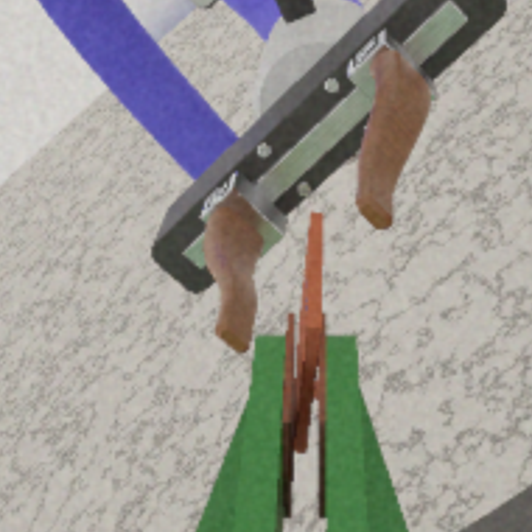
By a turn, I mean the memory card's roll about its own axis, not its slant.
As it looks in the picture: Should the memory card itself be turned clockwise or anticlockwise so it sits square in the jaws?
Anticlockwise
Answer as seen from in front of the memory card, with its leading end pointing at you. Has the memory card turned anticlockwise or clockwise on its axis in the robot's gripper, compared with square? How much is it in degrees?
Anticlockwise, 5 degrees
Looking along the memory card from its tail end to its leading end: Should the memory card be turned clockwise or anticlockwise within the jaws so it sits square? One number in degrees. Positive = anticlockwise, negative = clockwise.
5
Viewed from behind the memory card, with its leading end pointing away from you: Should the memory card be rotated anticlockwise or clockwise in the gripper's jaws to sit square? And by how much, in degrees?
Anticlockwise, 5 degrees
